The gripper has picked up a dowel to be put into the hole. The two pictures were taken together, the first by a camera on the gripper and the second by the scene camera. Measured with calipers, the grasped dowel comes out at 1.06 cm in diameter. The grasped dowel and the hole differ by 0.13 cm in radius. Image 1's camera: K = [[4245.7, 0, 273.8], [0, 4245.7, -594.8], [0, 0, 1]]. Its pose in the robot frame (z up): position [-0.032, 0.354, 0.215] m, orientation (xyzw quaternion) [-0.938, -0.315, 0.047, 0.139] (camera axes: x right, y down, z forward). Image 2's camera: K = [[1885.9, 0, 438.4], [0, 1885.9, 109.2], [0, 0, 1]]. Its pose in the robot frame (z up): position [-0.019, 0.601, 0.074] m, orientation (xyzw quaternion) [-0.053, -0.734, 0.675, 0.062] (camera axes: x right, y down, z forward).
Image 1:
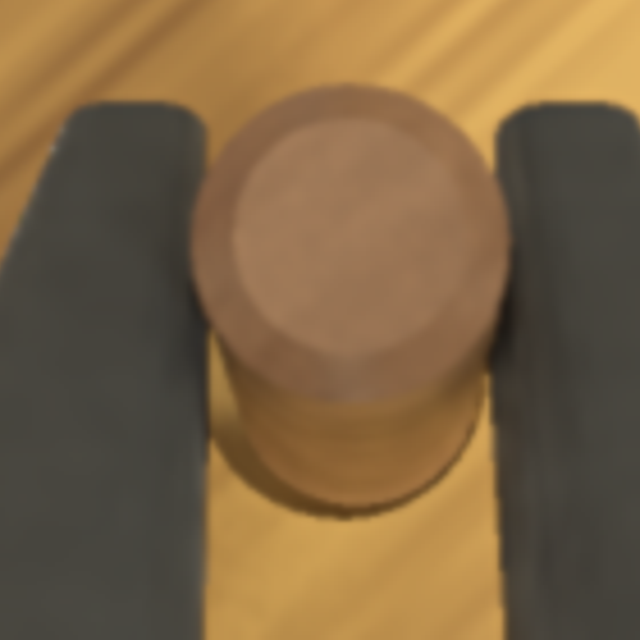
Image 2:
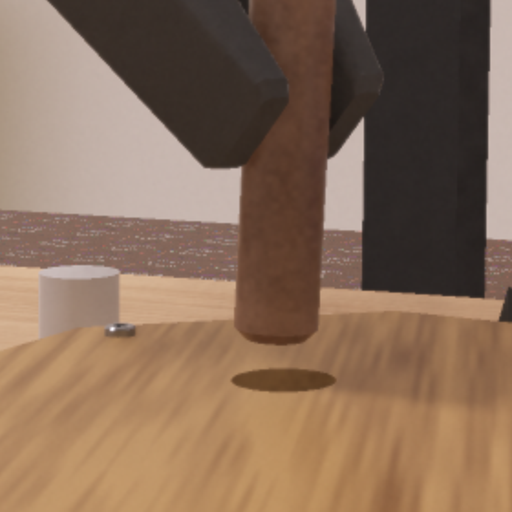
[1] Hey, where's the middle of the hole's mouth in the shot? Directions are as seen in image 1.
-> x=341, y=368
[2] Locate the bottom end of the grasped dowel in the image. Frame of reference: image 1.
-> x=356, y=382
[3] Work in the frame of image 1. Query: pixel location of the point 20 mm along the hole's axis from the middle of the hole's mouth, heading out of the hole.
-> x=348, y=332
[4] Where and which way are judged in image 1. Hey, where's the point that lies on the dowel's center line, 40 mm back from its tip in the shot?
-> x=351, y=263
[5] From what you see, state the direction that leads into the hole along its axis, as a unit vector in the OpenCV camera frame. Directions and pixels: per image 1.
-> [0.00, 0.29, 0.96]
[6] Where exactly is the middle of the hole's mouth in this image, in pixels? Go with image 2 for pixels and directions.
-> x=283, y=379
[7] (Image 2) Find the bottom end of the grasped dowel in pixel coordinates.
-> x=275, y=338
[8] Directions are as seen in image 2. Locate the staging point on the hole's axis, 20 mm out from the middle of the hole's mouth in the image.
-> x=285, y=222
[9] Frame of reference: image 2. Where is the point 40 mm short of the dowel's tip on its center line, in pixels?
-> x=291, y=20
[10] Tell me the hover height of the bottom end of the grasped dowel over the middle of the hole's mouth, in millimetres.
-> 5.2 mm
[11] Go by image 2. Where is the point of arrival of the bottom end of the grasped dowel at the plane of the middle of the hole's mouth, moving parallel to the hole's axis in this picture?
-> x=275, y=379
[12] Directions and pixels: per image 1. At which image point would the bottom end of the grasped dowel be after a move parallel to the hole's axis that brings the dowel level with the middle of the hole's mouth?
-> x=354, y=390
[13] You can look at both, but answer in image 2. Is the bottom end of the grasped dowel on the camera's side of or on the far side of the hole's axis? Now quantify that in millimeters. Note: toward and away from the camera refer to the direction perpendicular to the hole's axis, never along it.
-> Far side, 0.3 mm
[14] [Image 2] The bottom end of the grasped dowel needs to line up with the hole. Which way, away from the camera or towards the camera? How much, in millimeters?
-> Towards, 0.3 mm
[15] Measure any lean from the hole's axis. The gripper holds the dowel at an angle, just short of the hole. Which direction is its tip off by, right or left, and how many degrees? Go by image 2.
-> Left, 2 degrees
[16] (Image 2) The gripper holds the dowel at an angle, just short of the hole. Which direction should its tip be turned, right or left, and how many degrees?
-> Right, 2 degrees
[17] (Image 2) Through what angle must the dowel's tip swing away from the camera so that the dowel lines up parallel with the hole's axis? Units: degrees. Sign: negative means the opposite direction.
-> 0
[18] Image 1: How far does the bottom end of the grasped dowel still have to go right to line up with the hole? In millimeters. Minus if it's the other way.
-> -0.6
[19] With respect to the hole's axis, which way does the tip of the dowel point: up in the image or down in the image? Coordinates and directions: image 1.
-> Down
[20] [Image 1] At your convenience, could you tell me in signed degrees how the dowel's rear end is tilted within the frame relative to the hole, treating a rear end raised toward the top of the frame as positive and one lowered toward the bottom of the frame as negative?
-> +2°
